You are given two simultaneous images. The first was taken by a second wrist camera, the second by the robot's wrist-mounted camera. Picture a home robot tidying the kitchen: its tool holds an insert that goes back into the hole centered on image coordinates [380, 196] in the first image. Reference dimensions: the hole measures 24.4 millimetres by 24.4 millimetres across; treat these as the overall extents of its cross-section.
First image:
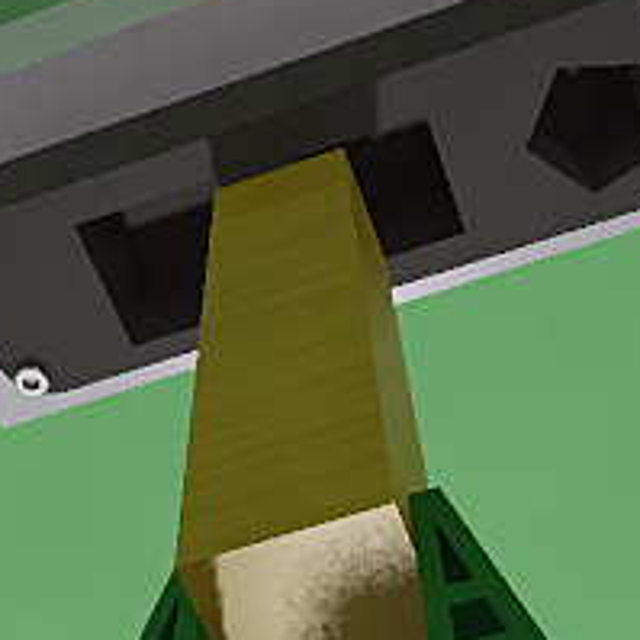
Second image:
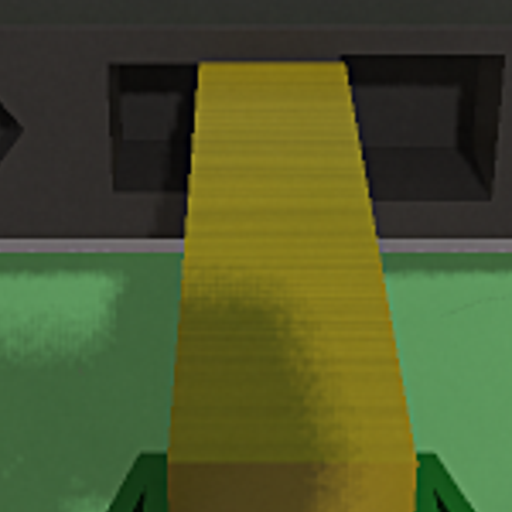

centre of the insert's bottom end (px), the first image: [301, 226]
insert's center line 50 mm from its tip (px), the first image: [309, 383]
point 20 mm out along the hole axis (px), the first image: [391, 249]
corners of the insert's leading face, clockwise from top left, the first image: [215, 190], [343, 147], [386, 261], [262, 301]
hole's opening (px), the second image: [181, 129]
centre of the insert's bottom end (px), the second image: [271, 127]
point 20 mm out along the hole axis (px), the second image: [176, 187]
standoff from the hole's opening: 0.3 mm
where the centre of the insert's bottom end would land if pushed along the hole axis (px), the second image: [271, 127]
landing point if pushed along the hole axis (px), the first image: [301, 225]

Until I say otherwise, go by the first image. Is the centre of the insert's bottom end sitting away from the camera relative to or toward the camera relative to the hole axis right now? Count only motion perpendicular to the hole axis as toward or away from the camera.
away

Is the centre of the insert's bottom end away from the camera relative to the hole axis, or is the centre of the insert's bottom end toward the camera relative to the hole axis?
away

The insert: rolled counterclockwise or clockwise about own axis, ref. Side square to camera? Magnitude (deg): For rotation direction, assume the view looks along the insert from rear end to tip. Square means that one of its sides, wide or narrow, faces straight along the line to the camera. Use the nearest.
counterclockwise, 17°

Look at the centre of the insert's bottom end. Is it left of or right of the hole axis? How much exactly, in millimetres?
left, 14.7 mm
